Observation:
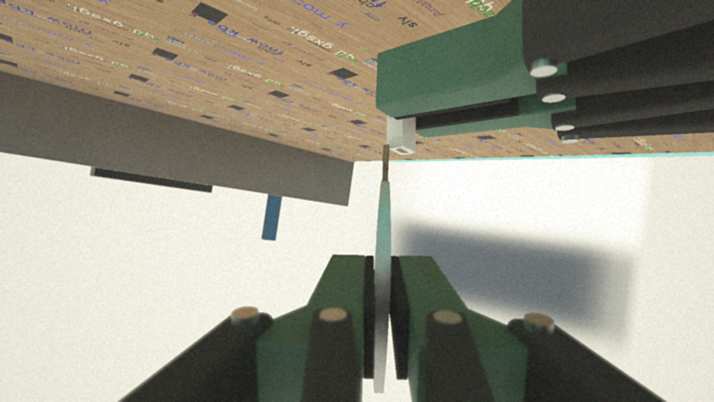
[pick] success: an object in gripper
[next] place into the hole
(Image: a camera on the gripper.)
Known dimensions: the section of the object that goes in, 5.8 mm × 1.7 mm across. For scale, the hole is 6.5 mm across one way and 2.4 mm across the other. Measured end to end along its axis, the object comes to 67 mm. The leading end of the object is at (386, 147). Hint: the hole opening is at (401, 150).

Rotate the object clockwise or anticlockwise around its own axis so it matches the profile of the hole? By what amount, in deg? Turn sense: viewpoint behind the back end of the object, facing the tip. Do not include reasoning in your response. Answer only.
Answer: 32° anticlockwise

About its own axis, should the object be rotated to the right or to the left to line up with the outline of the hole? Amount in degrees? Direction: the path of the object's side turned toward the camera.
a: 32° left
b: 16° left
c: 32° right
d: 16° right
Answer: a

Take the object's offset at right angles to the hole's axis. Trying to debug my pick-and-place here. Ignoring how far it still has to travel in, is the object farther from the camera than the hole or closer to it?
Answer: Closer
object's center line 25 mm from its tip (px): (383, 231)
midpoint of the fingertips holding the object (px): (381, 282)
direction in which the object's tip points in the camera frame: [0.04, -0.99, 0.16]

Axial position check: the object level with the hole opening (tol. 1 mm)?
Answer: yes
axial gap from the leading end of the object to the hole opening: 0 mm
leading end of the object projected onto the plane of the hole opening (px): (386, 146)
